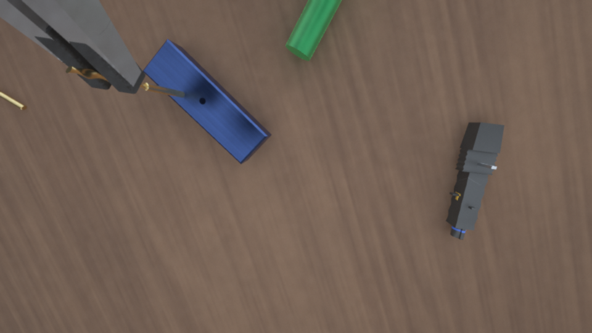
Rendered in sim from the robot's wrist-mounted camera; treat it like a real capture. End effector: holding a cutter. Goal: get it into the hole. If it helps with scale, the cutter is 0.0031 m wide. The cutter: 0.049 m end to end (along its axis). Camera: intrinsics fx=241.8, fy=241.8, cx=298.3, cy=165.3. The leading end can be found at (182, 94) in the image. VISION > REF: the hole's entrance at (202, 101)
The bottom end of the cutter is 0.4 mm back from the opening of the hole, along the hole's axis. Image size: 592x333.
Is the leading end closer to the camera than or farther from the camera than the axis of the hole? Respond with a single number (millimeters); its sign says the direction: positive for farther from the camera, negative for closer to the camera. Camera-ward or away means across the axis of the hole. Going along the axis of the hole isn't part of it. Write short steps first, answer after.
Leading end at (182, 94), hole at (202, 101)
Gap along the axis ≈ 0.4 mm
Pushed straight in, it lands at (182, 94)
Its miss has a component of 20.3 px farther from the camera
Scale that way ≈ 2.01 px/mm
Offset = 20.3 / 2.01 = 10.1 mm
So: +10.1

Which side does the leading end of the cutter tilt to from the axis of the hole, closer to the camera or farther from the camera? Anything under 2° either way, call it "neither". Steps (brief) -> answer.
If it were straight, the cutter would be seen about 28° from end-on
It's seen about 39° from end-on
Its back end leans 39 - 28 = 11° farther from the camera, so its leading end points closer to the camera
So: Closer

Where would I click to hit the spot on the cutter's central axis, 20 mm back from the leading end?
(149, 87)

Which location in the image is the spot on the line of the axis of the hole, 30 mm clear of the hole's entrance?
(166, 94)

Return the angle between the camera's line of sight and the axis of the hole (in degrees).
24

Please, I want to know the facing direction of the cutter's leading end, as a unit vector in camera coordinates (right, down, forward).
[0.22, -0.13, 0.97]

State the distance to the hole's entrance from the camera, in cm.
13.3 cm

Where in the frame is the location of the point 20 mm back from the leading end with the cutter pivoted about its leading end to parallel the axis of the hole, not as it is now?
(157, 89)

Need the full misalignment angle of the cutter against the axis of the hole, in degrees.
10
